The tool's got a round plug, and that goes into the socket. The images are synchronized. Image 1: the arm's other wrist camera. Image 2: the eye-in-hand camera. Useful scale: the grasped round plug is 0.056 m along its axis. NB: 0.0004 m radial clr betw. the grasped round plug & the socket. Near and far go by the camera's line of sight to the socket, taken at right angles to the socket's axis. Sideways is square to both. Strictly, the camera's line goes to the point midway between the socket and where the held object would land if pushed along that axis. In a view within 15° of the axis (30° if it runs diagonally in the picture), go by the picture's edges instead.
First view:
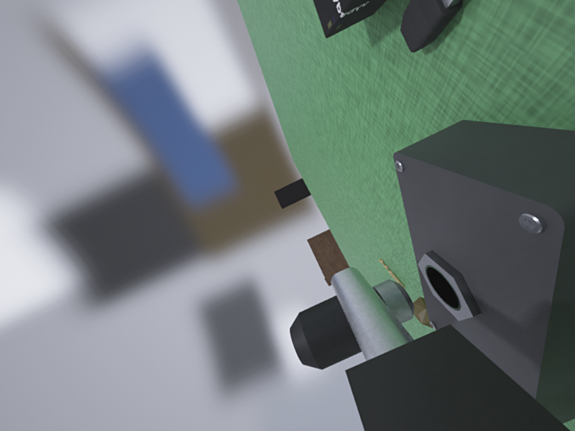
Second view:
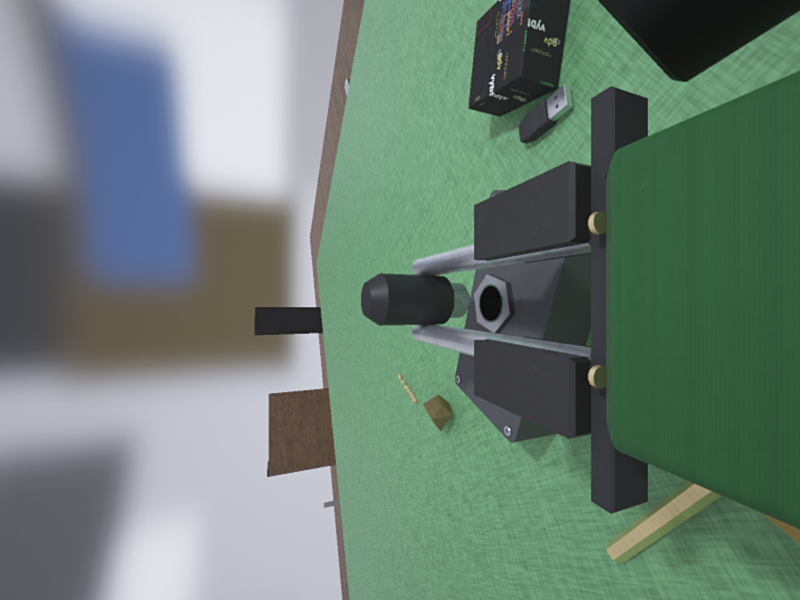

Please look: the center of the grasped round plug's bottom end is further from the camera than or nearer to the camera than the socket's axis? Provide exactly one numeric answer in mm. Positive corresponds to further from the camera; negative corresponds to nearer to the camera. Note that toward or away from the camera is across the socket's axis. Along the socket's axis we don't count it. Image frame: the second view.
2.6
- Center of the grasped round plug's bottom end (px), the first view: (405,295)
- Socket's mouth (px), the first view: (441,287)
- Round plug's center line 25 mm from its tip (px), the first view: (356,318)
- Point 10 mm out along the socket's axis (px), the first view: (421,296)
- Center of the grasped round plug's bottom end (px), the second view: (463,300)
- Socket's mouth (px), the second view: (490,303)
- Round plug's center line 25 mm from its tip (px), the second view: (422,299)
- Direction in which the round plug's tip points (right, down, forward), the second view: [0.92, 0.01, 0.39]
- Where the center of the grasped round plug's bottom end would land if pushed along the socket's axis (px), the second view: (487,300)
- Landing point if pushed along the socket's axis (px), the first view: (436,281)
